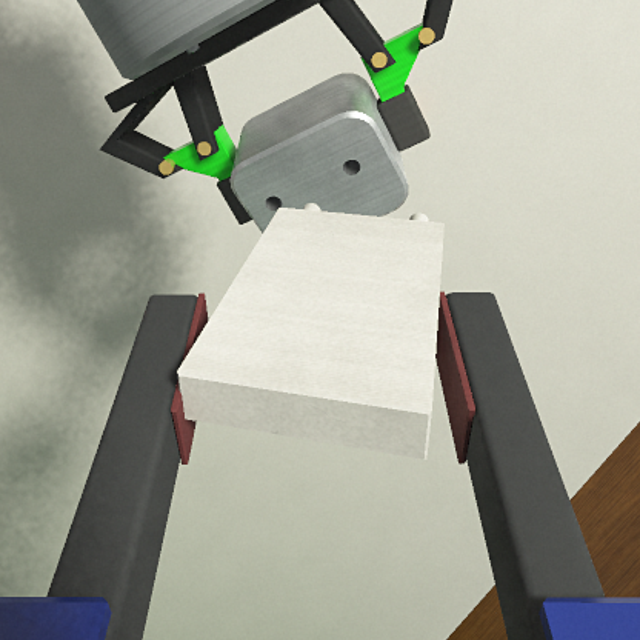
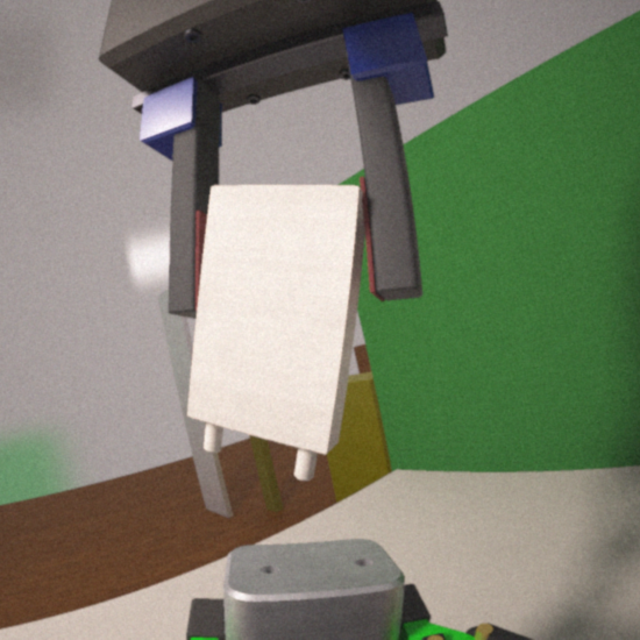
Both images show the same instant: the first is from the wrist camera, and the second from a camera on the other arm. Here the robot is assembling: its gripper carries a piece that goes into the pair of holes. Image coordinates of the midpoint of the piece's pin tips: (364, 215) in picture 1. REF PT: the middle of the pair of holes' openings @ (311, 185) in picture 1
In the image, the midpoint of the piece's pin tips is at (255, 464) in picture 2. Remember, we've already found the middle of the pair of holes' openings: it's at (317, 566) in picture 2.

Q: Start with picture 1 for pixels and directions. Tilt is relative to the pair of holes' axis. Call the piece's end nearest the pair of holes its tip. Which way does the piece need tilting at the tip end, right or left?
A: Left
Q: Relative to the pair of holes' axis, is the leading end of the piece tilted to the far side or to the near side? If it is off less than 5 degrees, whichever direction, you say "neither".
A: Far side
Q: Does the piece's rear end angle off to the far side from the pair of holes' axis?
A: No
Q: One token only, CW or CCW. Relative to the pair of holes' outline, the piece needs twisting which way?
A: CCW
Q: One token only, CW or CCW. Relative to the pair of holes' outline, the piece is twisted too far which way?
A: CW
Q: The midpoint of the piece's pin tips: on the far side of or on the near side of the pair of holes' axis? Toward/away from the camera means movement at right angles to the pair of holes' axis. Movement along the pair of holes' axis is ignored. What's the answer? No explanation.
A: Near side
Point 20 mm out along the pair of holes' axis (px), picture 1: (311, 223)
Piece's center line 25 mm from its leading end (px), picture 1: (347, 267)
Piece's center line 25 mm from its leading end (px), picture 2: (267, 369)
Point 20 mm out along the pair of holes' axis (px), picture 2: (318, 500)
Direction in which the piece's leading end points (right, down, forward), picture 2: [-0.11, 0.99, 0.04]
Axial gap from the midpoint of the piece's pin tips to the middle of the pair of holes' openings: 31.3 mm
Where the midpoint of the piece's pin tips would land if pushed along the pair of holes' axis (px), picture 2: (257, 573)
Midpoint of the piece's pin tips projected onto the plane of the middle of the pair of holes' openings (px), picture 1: (357, 155)
